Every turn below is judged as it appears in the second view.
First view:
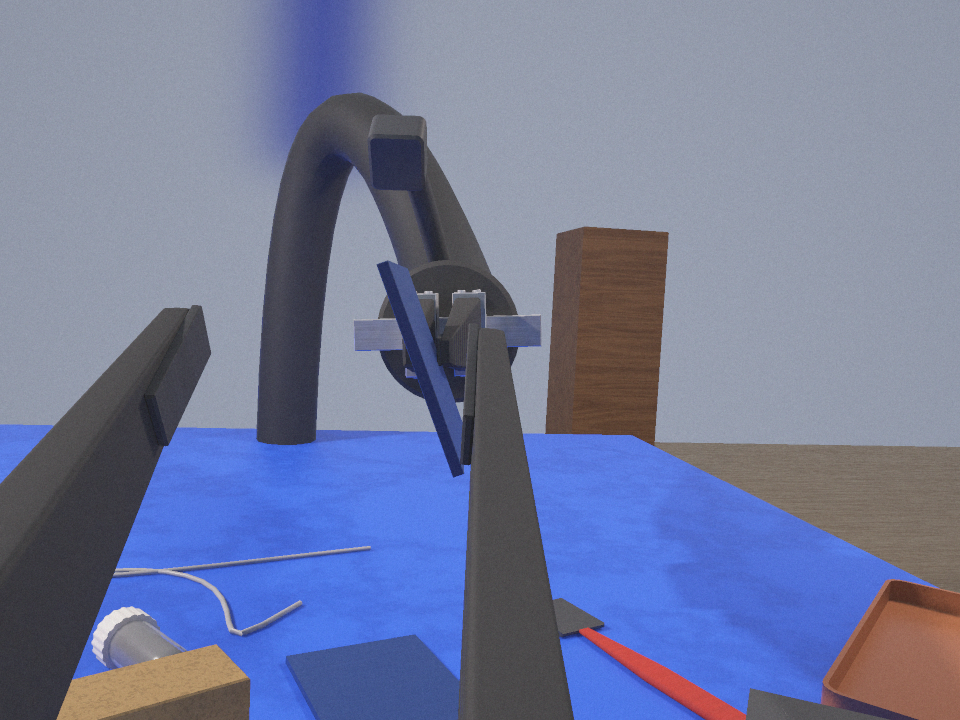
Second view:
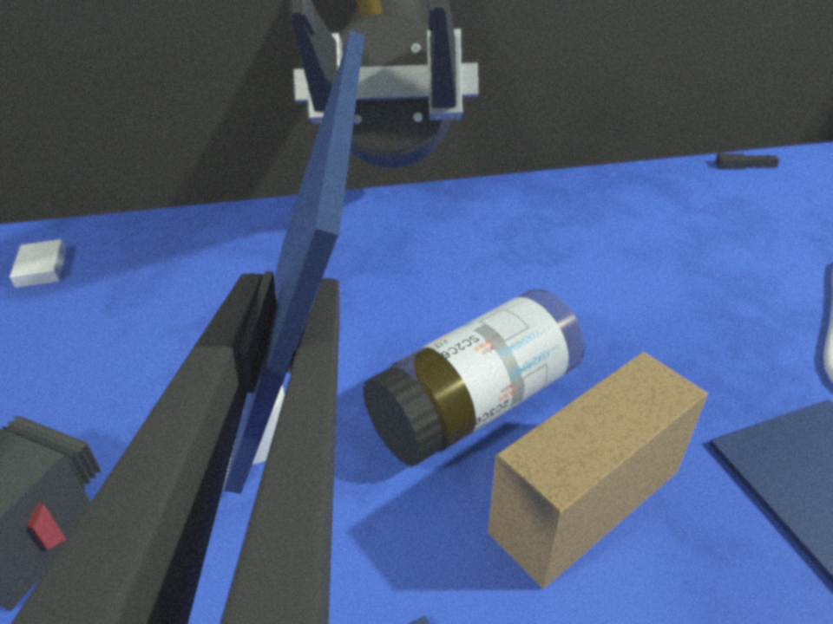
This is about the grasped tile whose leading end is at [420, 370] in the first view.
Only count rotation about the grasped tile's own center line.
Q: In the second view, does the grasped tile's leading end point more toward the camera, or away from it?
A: Away
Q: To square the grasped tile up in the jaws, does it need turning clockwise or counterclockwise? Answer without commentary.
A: Counterclockwise
